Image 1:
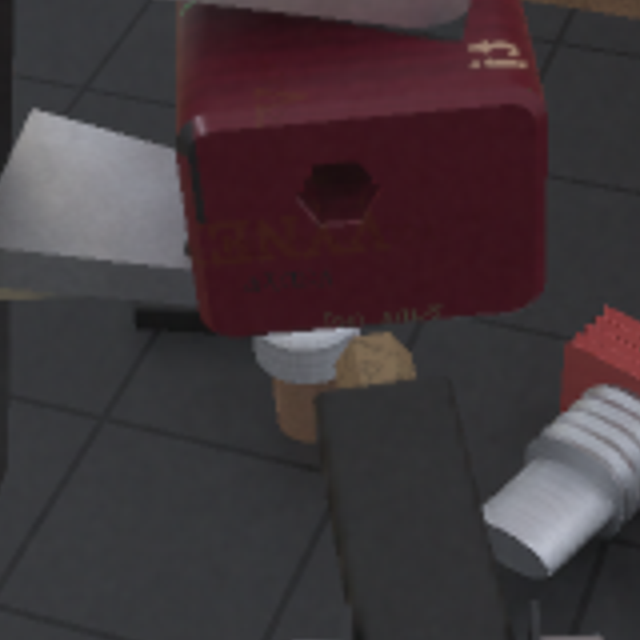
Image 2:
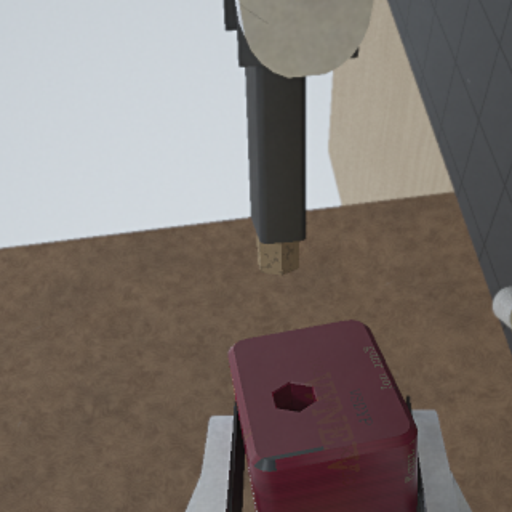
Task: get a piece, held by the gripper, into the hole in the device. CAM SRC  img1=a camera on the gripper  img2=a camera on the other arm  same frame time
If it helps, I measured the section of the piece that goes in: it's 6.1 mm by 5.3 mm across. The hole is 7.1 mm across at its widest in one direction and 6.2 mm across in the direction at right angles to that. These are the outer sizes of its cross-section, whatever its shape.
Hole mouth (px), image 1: (338, 194)
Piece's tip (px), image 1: (372, 357)
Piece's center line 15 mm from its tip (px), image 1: (401, 499)
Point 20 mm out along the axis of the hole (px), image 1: (352, 340)
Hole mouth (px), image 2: (294, 396)
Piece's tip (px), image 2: (278, 266)
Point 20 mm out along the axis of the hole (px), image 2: (281, 286)
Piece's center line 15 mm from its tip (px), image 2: (276, 159)
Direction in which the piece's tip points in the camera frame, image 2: [0.03, 0.85, 0.53]
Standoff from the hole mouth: 22.3 mm
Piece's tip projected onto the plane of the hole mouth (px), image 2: (292, 390)
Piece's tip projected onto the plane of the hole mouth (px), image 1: (355, 193)
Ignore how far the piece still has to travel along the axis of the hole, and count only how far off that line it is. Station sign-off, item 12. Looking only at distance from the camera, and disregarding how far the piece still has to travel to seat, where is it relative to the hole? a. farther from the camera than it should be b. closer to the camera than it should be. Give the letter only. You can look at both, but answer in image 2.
a
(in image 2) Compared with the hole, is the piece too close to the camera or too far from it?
Too far
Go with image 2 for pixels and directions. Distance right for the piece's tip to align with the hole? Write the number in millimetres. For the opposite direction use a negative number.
0.2
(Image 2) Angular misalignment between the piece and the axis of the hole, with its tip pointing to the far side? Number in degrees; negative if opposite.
-5.0
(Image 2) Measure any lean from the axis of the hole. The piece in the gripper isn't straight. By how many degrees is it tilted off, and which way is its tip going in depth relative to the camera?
5.0°, tip toward the camera
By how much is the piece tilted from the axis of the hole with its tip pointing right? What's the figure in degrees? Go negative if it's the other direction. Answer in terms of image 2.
-5.1
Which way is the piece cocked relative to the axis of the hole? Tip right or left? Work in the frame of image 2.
Left
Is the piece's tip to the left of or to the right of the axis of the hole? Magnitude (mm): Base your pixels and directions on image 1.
1.5 mm right
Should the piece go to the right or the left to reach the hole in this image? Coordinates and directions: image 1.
The left
